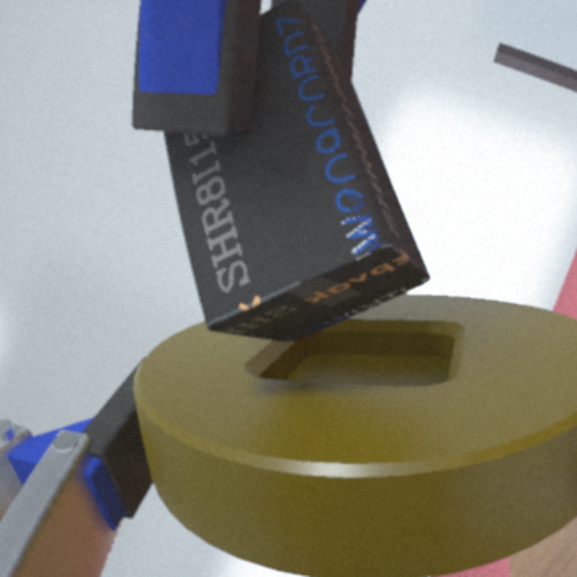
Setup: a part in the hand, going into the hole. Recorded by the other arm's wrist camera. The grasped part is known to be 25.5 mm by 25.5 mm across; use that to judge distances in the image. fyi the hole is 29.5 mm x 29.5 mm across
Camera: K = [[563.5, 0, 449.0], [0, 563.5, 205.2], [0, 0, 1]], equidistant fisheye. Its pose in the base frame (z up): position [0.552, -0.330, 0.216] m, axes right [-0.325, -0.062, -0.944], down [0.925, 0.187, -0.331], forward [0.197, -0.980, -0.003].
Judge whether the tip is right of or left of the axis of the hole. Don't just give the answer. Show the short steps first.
Tip at (329, 303), hole at (363, 346)
Gap along the axis ≈ 11.9 mm
Pushed straight in, it lands at (335, 386)
Its miss has a component of 30.0 px left
Scale that way ≈ 6.52 px/mm
Offset = 30.0 / 6.52 = 4.6 mm
Answer: Left
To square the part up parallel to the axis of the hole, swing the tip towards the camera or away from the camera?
Away
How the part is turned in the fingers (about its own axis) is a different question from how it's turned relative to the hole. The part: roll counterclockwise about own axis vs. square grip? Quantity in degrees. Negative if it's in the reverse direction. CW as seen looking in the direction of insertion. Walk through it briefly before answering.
Across its tip, its midline runs from (251, 338) to (416, 265)
Square in the fingers, that would run from (261, 338) to (409, 262)
So it's rolled about 12° counterclockwise
Answer: 12
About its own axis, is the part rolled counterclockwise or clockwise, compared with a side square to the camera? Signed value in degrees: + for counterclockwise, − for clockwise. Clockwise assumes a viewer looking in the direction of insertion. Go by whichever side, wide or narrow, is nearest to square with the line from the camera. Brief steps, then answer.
Across its tip, its midline runs from (251, 338) to (416, 265)
Square to the camera, that would run from (240, 334) to (418, 272)
So it's rolled about 18° clockwise
Answer: -18
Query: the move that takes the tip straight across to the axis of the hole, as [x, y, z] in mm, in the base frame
[1.8, -17.7, -0.8]
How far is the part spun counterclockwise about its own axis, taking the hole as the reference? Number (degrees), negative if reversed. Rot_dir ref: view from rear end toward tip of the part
-1
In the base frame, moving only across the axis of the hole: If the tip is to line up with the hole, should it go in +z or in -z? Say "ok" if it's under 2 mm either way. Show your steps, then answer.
Move right ≈ 4.6 mm, along [-0.31, -0.25, -0.92]
Move away from the camera ≈ 17.3 mm, along [0.19, -0.96, 0.20]
z: 4.6 × -0.92 + 17.3 × 0.2 = -0.8 mm
Answer: ok
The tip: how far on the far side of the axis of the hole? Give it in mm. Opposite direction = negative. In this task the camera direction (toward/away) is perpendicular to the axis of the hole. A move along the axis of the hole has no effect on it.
-17.3
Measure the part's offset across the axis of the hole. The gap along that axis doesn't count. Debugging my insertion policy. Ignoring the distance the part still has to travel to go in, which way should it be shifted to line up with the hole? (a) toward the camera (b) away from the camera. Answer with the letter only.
b
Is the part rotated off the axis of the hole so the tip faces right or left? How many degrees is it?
17 degrees right
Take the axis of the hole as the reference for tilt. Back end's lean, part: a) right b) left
b
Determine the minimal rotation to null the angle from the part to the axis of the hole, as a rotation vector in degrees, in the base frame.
[-5, -24, -22]
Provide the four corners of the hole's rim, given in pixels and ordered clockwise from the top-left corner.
(247, 372), (306, 320), (456, 323), (444, 381)
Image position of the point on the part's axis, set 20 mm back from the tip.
(287, 176)
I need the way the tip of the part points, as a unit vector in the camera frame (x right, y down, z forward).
[0.38, 0.87, -0.32]
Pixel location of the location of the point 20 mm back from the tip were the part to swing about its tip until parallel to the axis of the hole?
(323, 152)
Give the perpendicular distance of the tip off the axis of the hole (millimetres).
17.9
